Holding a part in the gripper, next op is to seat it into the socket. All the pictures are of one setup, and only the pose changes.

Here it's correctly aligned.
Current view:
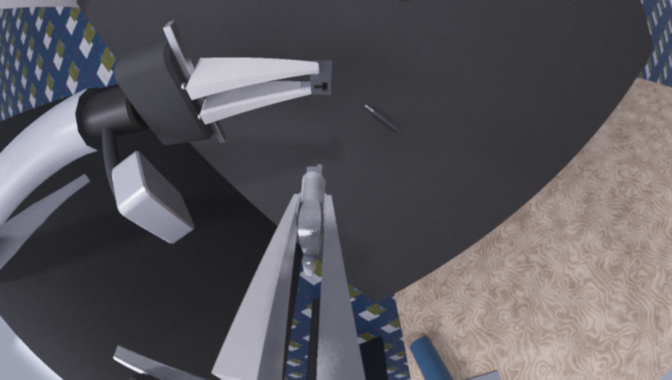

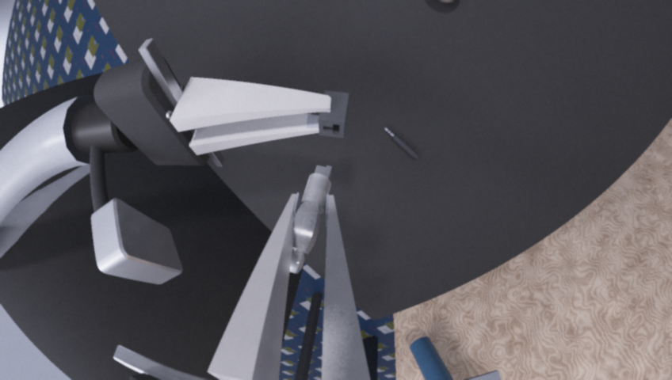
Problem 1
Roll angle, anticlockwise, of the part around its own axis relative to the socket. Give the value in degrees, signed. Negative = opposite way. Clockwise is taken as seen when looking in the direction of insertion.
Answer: 0
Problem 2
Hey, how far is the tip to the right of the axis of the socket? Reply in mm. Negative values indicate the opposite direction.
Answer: 0
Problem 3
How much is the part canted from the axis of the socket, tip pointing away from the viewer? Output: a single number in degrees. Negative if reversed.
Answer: -3

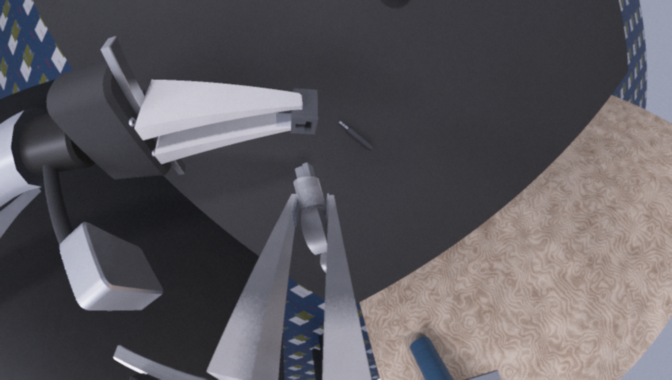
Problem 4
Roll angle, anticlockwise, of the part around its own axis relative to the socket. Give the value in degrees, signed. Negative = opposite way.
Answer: 28
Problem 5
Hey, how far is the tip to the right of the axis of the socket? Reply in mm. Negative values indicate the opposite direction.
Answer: 0
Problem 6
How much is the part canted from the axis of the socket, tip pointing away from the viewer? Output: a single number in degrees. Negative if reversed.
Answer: -9

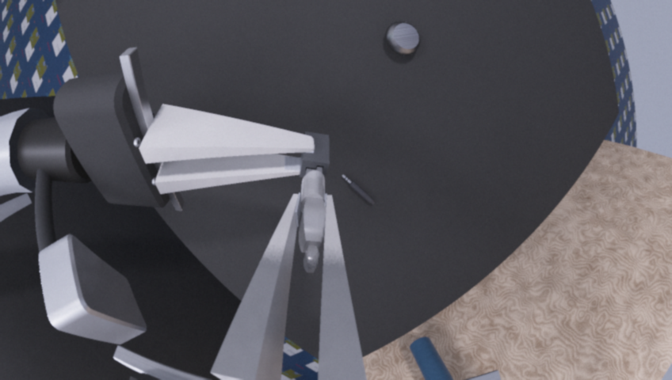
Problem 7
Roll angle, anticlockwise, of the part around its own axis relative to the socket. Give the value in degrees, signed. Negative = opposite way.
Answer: 0
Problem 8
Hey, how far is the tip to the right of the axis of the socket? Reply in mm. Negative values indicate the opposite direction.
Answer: 0
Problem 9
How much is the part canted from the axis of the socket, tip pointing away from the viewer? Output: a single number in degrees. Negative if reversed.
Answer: 0

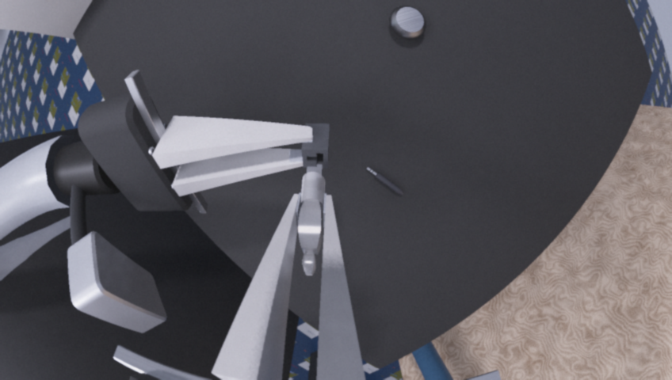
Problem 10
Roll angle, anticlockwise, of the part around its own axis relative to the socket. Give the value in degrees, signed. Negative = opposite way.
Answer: 0
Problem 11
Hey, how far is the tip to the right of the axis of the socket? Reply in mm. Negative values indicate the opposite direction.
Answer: 0
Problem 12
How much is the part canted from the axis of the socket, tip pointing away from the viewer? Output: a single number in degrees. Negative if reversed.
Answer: -11

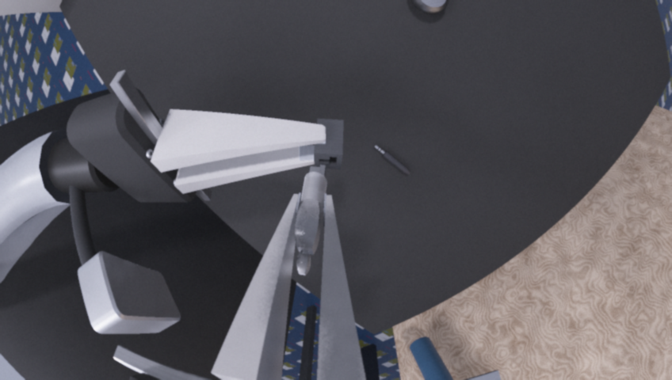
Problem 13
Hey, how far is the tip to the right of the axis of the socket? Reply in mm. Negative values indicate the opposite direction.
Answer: -5

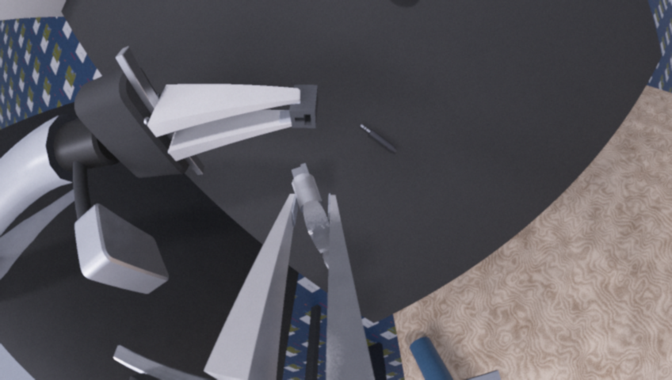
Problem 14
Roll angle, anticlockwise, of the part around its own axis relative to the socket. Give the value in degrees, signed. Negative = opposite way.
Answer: 3
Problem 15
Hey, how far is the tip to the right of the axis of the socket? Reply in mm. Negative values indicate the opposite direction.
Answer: 1
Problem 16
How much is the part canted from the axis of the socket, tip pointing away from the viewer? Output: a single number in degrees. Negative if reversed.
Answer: -2

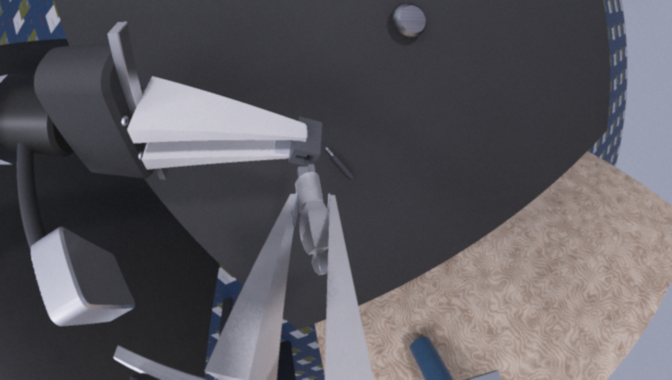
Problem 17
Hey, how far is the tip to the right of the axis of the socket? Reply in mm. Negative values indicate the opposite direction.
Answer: 1
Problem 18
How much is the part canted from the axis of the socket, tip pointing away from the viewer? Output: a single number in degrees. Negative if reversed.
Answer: -1
